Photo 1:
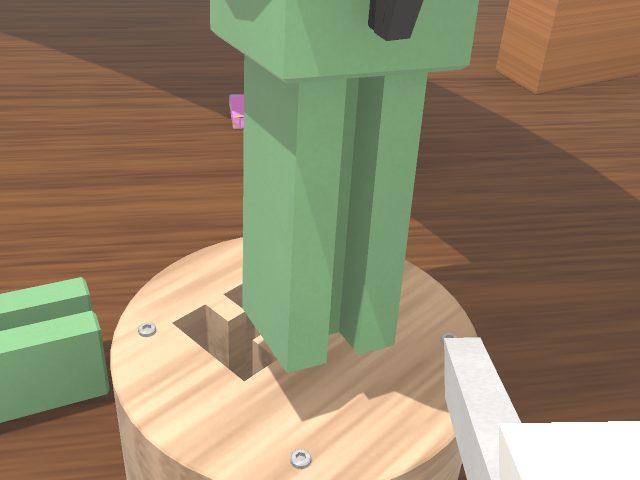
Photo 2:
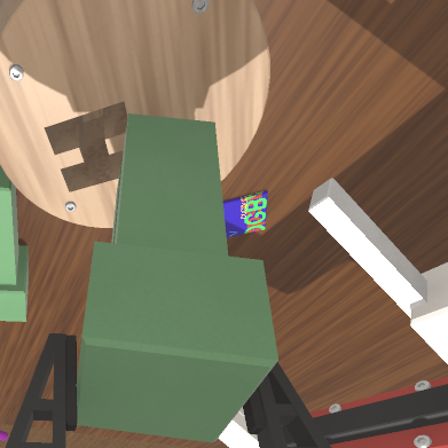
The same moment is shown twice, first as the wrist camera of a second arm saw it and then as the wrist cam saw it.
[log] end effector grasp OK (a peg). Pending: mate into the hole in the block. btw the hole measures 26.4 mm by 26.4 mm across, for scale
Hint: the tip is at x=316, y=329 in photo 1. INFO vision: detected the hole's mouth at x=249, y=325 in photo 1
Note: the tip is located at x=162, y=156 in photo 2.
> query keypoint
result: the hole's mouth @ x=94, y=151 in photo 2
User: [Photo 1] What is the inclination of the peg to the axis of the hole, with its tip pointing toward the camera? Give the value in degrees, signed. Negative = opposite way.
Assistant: 8
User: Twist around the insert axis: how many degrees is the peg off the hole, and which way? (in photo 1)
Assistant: 21°, clockwise
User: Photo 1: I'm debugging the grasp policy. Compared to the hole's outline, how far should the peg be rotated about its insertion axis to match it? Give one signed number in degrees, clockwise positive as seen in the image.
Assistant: -21°
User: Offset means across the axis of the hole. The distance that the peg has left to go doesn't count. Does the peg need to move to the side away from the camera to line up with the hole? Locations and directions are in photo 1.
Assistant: Yes
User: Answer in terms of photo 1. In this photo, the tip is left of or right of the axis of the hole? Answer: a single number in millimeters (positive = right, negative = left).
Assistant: 15.4
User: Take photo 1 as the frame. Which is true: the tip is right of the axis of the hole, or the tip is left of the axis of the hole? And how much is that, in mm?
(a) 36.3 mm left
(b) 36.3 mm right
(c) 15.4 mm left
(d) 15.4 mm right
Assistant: d
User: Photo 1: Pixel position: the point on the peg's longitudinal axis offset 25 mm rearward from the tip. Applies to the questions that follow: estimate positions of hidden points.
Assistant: x=322, y=227
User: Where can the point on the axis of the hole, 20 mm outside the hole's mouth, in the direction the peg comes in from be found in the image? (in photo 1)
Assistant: x=249, y=259
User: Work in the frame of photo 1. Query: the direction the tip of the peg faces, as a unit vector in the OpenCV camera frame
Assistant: [-0.06, 0.89, 0.46]
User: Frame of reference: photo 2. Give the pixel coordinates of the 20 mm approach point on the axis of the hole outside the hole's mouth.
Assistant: x=95, y=190
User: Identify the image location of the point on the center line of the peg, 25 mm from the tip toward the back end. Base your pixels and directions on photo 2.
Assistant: x=161, y=207
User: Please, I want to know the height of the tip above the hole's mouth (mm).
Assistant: 12.9
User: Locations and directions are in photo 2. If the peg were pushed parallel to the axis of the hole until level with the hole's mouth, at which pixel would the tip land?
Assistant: x=158, y=131
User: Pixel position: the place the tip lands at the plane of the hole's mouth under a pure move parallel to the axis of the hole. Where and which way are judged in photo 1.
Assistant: x=313, y=371
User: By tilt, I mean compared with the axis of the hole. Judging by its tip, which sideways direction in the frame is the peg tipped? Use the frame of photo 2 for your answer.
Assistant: Right
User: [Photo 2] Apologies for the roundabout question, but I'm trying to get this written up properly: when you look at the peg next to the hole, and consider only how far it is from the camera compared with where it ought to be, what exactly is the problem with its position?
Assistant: It's too close to the camera
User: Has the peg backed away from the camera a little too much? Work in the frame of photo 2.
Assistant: No
